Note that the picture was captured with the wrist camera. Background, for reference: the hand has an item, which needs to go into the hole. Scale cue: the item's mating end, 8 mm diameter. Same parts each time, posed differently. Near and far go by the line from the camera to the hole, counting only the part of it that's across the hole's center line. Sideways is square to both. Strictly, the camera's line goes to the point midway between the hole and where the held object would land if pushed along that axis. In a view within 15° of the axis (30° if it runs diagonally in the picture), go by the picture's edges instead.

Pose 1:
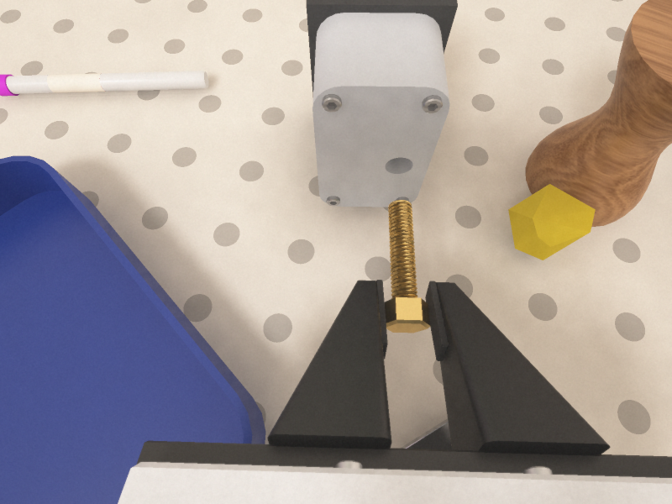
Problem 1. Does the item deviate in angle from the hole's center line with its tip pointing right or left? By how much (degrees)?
right, 0.2°
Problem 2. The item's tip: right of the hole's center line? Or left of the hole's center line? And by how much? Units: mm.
left, 0.4 mm
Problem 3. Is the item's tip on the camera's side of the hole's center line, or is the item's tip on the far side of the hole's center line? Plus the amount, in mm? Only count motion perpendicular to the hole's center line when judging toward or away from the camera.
far side, 2.1 mm
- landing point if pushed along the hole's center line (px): [398, 169]

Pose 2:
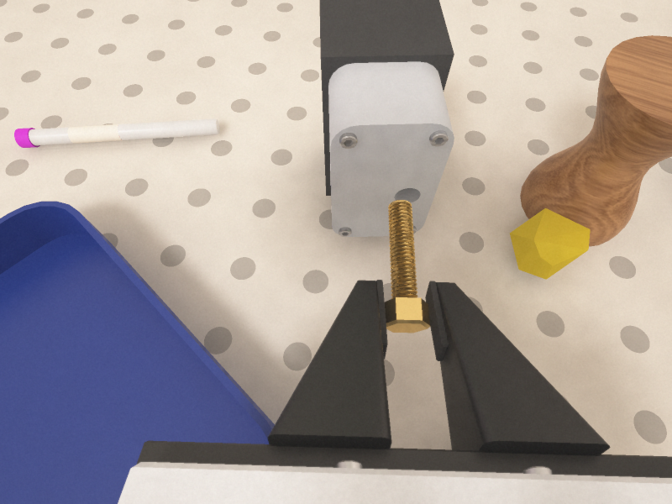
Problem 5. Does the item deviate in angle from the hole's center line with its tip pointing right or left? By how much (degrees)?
right, 4.1°
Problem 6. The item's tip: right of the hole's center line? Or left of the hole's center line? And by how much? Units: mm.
left, 3.0 mm
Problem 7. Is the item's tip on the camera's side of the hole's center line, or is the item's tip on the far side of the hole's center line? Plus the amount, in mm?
camera's side, 11.0 mm
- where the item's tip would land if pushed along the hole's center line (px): [396, 179]

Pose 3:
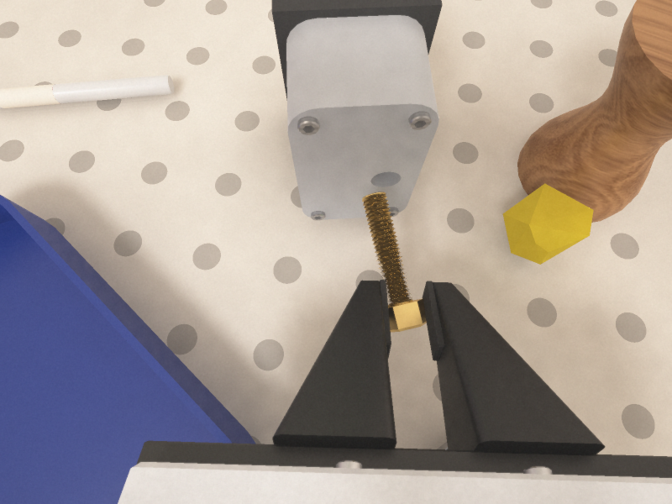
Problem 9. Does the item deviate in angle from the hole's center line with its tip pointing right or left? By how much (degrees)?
left, 8.0°
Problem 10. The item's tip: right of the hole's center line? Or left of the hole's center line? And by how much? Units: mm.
left, 4.3 mm
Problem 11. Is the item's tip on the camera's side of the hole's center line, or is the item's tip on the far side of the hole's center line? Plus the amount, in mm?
camera's side, 1.6 mm
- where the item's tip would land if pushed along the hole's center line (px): [372, 179]

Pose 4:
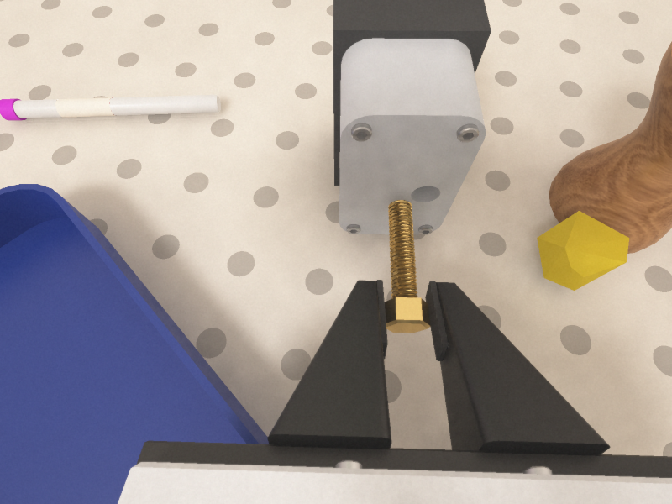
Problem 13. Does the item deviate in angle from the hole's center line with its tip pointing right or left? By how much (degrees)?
right, 0.9°
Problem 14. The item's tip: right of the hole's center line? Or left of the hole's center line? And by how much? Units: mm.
left, 8.6 mm
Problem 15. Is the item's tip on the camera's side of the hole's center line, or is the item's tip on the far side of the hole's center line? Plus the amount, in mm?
far side, 1.8 mm
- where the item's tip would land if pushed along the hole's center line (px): [399, 200]

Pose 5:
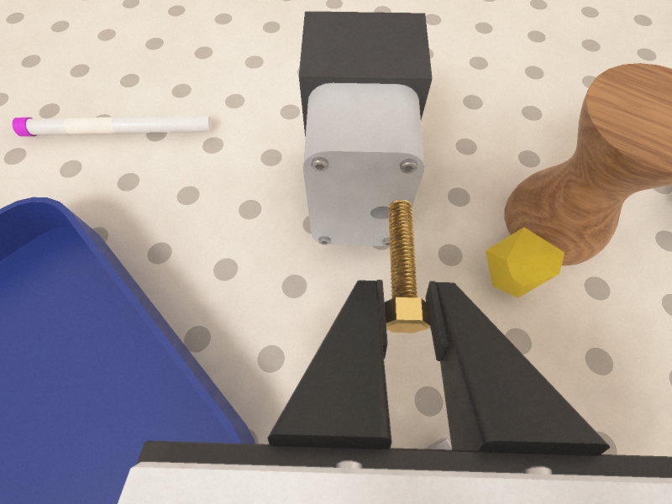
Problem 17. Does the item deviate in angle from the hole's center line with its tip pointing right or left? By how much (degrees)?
0.0°
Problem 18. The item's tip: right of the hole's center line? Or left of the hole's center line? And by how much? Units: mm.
right, 6.1 mm
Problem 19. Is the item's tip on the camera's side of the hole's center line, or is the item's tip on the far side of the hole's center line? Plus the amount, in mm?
camera's side, 15.1 mm
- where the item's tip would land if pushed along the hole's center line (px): [399, 189]

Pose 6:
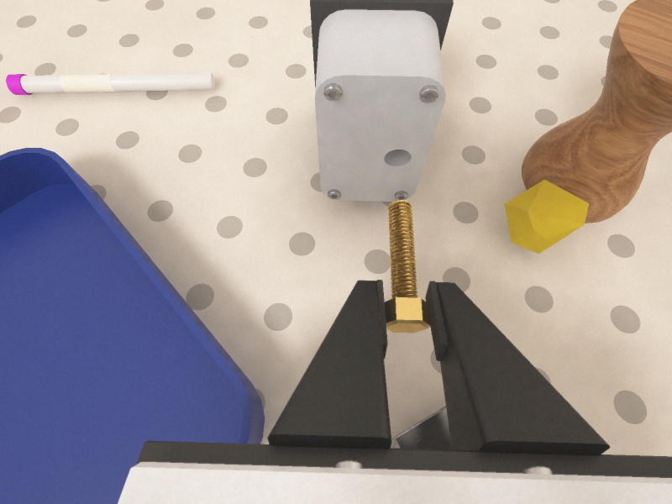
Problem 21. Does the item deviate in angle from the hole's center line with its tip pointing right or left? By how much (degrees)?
0.0°
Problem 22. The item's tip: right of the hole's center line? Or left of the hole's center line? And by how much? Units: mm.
0.0 mm
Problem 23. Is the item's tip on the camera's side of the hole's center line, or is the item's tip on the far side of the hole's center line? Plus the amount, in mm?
0.0 mm
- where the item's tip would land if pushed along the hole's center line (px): [397, 158]

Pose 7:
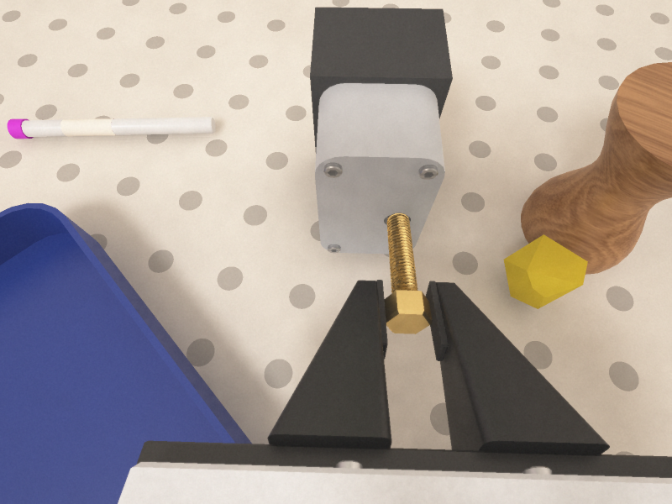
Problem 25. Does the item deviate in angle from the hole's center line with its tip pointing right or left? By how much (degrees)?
left, 1.9°
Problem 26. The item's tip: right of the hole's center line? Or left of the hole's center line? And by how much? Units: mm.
right, 0.3 mm
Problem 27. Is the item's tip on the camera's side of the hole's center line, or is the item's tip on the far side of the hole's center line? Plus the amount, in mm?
camera's side, 2.1 mm
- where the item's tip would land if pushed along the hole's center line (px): [397, 217]

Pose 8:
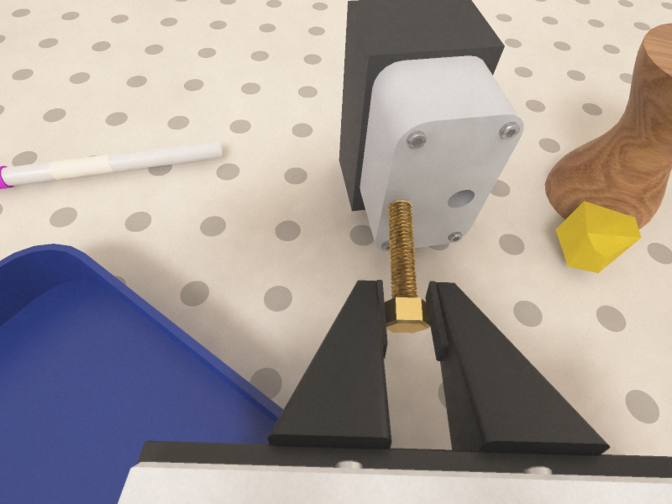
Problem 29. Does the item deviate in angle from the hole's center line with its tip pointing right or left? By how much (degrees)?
right, 13.6°
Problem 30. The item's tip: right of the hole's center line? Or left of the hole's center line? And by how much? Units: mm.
left, 19.5 mm
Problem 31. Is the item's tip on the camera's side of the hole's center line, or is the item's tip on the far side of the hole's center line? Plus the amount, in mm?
camera's side, 11.6 mm
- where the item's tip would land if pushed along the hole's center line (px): [399, 203]
